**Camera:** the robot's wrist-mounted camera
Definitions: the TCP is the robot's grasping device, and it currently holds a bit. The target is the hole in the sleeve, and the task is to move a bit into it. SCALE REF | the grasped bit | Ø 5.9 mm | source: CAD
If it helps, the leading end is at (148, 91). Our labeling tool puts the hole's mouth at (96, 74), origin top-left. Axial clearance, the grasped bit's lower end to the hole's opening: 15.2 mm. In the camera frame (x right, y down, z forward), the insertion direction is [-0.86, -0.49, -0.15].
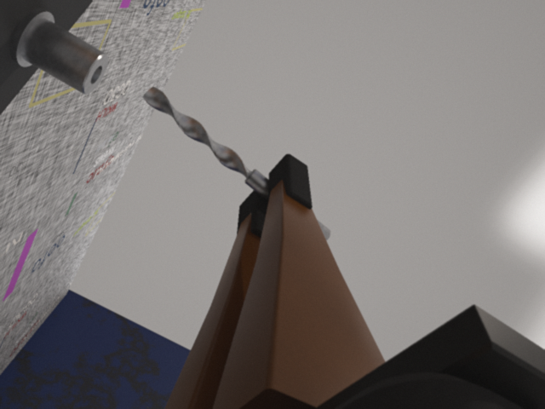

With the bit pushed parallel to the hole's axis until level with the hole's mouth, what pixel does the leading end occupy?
(103, 65)
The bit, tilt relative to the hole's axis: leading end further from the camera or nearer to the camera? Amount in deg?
1 deg further
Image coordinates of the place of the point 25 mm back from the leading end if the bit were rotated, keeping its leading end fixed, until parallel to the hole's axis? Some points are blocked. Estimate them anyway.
(218, 133)
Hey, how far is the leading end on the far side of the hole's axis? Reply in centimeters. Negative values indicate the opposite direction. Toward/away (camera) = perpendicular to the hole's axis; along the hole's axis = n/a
0.15
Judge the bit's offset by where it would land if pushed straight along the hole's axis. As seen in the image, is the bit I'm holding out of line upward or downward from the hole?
upward
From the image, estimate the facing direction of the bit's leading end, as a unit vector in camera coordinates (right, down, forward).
[-0.77, -0.63, -0.14]
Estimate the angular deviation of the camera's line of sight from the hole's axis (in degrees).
73
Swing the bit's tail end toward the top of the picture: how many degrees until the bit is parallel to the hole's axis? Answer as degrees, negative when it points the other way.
9
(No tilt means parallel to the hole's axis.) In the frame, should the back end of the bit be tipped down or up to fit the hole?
up
